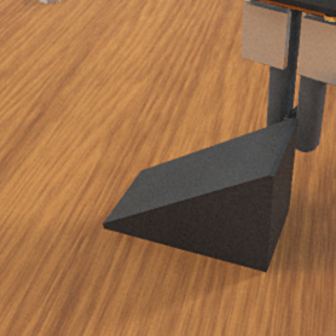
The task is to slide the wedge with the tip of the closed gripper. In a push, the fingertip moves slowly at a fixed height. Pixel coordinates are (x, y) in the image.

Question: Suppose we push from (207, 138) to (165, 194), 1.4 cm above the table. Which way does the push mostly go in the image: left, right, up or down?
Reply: down

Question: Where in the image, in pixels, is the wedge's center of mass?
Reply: (221, 195)

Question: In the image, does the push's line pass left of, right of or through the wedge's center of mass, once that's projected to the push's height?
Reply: Left of it

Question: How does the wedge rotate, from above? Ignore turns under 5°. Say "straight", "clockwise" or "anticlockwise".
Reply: anticlockwise
